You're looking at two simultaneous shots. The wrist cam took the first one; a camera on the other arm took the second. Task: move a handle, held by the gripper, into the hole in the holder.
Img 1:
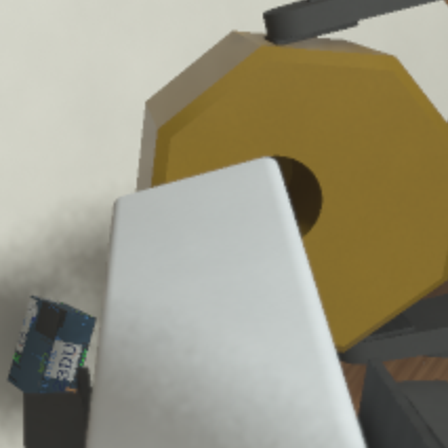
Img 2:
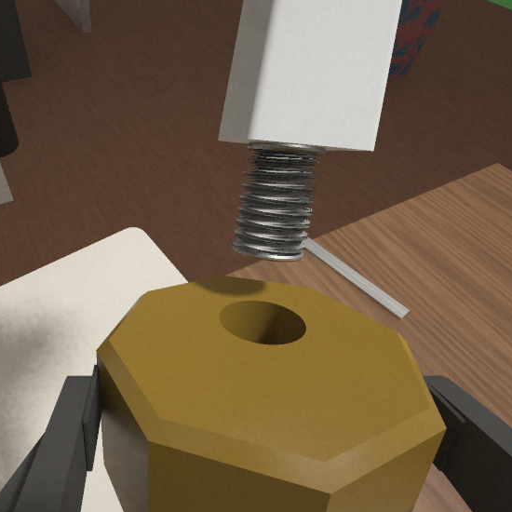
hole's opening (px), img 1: [273, 202]
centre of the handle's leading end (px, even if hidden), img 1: [209, 218]
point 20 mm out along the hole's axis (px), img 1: [301, 238]
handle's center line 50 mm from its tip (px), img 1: [221, 325]
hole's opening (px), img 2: [261, 320]
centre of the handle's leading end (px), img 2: [266, 252]
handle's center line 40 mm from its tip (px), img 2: [303, 50]
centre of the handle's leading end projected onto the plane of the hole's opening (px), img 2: [260, 292]
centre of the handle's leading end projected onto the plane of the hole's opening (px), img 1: [201, 201]
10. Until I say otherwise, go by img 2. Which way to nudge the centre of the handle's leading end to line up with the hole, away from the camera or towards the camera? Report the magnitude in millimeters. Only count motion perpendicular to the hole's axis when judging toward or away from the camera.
towards, 12.7 mm
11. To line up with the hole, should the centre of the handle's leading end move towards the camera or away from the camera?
towards
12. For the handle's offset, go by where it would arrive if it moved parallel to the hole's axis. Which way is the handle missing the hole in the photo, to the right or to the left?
It's missing it to the left.
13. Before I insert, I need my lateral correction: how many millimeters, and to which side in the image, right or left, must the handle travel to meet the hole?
0.8 mm, right
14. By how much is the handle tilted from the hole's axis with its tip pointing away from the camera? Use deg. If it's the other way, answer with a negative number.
-6.9
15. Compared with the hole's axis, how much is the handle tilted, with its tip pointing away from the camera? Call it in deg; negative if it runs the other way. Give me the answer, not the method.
-6.9
